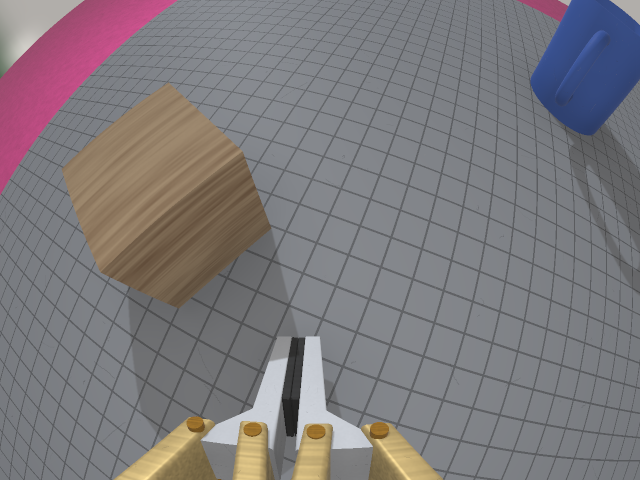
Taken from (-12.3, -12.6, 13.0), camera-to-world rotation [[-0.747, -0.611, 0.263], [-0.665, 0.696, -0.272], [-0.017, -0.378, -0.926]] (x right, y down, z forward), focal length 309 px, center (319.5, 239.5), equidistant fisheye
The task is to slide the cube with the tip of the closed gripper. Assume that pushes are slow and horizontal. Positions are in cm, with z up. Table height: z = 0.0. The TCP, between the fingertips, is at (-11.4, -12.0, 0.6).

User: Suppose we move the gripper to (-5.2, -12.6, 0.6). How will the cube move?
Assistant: It slides along with almost no turn.

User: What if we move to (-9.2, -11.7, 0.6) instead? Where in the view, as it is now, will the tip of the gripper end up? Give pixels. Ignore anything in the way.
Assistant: (254, 325)
